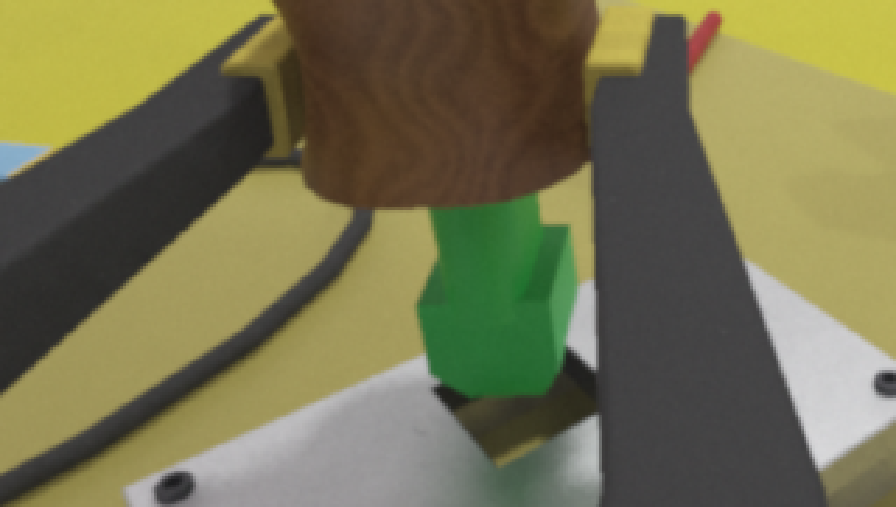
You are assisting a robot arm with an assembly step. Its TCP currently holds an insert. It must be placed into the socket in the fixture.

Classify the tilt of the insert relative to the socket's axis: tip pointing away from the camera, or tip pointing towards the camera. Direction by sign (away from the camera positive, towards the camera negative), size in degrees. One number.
+1
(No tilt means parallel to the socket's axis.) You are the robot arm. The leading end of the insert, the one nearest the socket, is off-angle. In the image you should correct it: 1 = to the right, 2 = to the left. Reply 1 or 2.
2
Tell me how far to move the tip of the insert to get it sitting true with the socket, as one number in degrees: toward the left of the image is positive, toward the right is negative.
3°
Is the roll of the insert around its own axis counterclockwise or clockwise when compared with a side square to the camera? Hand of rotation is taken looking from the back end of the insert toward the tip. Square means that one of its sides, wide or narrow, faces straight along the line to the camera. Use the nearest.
Clockwise
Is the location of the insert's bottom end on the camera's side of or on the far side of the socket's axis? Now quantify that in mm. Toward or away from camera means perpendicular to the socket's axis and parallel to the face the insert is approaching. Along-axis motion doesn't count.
0.5 mm to the far side
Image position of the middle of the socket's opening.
(527, 393)
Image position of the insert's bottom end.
(514, 370)
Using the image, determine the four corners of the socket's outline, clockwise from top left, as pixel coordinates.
(432, 388), (552, 332), (623, 398), (498, 465)
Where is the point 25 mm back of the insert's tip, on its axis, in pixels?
(491, 232)
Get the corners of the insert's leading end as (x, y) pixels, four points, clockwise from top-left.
(486, 347), (556, 344), (543, 394), (470, 397)
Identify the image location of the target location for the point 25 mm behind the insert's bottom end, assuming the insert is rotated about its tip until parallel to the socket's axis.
(500, 228)
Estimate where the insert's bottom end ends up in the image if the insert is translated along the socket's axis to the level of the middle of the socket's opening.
(516, 393)
